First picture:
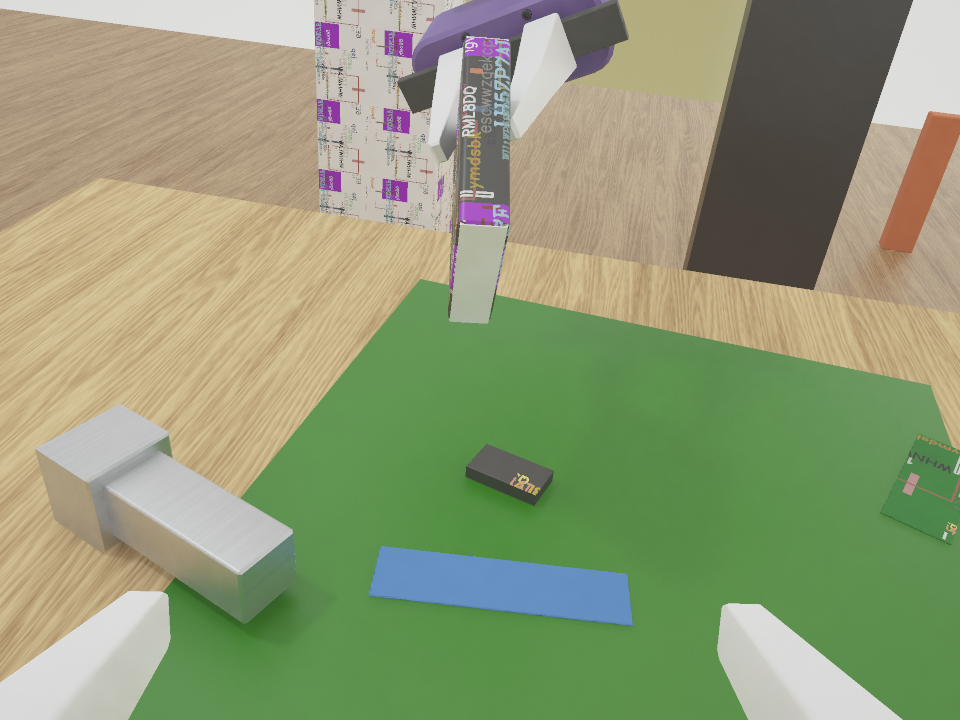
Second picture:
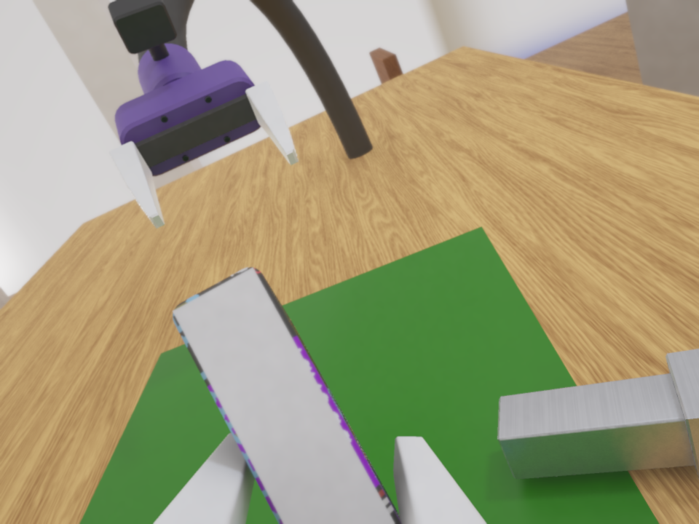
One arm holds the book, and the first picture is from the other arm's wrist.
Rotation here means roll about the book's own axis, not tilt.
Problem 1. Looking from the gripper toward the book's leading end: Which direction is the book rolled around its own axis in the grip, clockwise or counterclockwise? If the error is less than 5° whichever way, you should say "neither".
counterclockwise
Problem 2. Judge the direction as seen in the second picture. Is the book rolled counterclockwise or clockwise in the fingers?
counterclockwise
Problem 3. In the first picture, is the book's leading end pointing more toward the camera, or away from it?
toward
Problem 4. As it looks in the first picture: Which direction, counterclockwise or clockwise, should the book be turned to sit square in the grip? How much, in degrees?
31° counterclockwise
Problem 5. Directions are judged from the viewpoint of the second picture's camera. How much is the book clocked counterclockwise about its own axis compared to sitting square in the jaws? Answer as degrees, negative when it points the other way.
31
